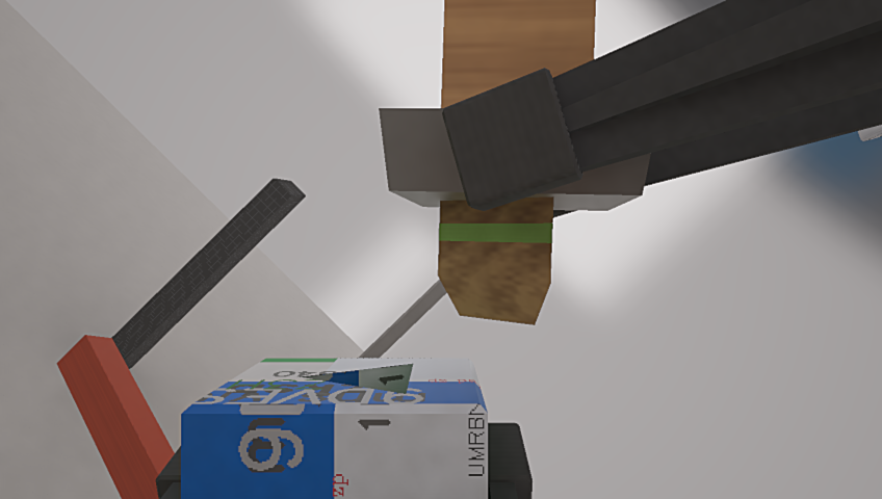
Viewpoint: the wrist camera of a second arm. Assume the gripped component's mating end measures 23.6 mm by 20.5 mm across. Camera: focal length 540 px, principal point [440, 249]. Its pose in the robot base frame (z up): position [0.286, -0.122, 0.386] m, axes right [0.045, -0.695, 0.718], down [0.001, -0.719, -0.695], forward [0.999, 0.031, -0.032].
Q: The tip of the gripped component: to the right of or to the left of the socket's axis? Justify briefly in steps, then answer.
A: Tip at [508, 318], socket at [373, 376]
Gap along the axis ≈ 10.9 mm
Pushed straight in, it lands at [508, 376]
Its miss has a component of 135.4 px to the right
Scale that way ≈ 5.37 px/mm
Offset = 135.4 / 5.37 = 25.2 mm
=> right
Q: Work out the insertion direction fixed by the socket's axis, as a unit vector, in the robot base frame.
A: [0.00, -0.72, -0.70]
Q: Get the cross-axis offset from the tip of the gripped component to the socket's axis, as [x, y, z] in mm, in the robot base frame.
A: [-1.1, 17.5, -18.1]
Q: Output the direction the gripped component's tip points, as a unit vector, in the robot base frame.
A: [0.00, -0.69, -0.72]
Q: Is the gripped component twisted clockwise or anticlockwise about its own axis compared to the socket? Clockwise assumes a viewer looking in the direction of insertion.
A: clockwise
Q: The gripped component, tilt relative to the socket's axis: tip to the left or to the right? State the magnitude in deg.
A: left, 2°
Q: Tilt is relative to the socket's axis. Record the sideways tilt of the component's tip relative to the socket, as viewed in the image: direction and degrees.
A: Left, 2°
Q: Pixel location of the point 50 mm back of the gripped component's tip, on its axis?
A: [517, 50]
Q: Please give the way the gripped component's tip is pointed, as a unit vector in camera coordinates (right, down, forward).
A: [-0.03, 1.00, 0.00]
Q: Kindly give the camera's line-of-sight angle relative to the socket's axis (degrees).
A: 77°
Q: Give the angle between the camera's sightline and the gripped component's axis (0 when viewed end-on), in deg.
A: 83°
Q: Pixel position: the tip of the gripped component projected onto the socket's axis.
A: [373, 318]
